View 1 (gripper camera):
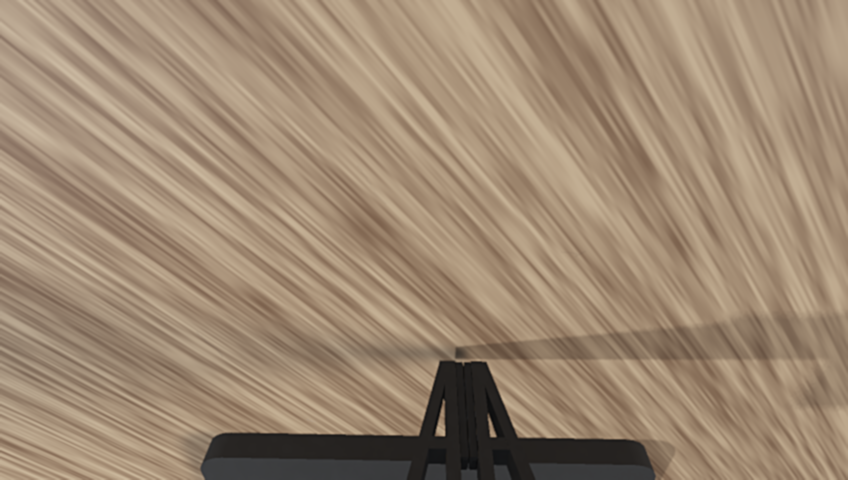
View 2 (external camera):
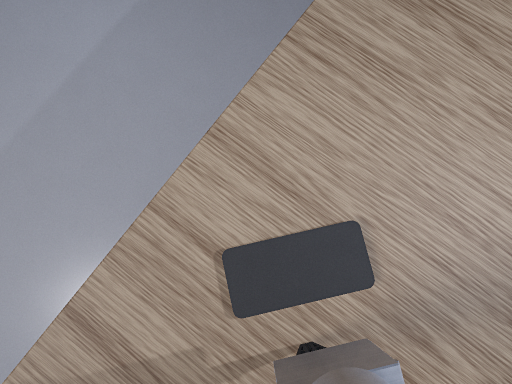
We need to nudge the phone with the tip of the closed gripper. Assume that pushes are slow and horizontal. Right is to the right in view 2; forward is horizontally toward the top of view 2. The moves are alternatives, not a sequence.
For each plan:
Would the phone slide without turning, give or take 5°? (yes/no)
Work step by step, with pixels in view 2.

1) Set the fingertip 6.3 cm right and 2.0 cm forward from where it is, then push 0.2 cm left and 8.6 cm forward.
Center of mass: (297, 268)
Path: (367, 324) to (361, 240)
Looking along the push, its line passes 7.0 cm right of the center of mass.
Pushing on the right turns it counterclockwise.
Answer: no

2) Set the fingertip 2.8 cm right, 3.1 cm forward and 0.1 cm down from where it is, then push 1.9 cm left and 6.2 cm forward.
Center of mass: (297, 268)
Path: (332, 313) to (313, 252)
Looking along the push, its line passes 2.1 cm right of the center of mass.
Pushing on the right turns it counterclockwise.
Answer: no

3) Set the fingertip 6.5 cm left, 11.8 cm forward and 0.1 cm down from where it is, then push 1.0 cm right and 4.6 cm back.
Center of mass: (297, 268)
Path: (243, 229) to (252, 273)
Looking along the push, its line passes 4.7 cm right of the center of mass.
Pushing on the right turns it counterclockwise.
Answer: no

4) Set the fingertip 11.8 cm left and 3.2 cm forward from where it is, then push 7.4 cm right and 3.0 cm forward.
Center of mass: (297, 268)
Path: (191, 312) to (263, 282)
The line of the push goes through the center of mass.
That leaves almost no lever to turn it.
Answer: yes

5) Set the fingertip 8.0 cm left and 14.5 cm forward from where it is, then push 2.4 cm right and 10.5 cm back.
Center of mass: (297, 268)
Path: (230, 203) to (251, 304)
Looking along the push, its line passes 5.5 cm right of the center of mass.
Pushing on the right turns it counterclockwise.
Answer: no
